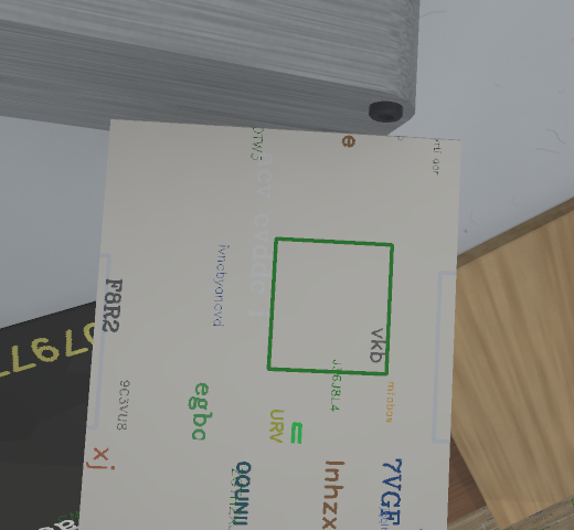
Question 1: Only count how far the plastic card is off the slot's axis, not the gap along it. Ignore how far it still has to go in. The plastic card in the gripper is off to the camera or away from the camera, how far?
To the camera, 5 mm.

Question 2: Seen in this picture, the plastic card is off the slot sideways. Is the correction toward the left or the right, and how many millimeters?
Toward the left, 15 mm
